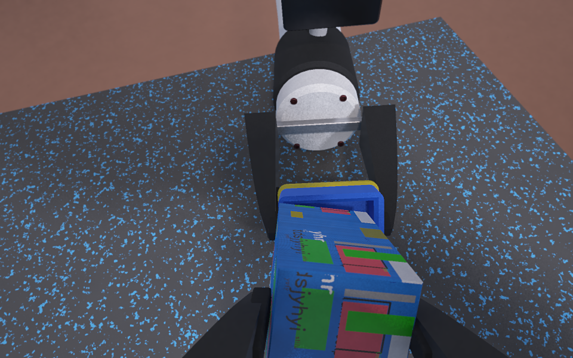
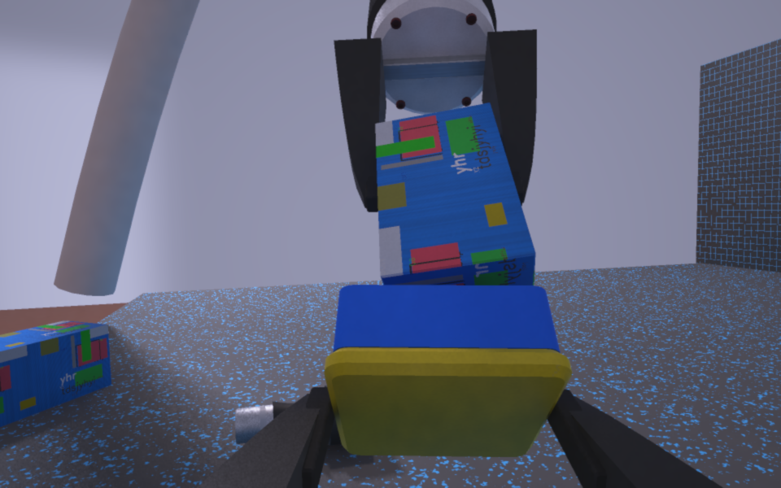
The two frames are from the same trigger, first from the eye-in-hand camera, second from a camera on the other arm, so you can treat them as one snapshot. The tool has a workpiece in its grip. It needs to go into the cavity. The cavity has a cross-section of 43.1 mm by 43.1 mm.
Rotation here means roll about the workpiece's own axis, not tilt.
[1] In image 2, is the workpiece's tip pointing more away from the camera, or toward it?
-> Toward
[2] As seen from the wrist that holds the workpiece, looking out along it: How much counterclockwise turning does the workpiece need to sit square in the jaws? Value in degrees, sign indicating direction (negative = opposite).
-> 7
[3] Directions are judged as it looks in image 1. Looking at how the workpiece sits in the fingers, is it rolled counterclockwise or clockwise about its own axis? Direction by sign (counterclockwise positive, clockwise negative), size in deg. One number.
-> -7
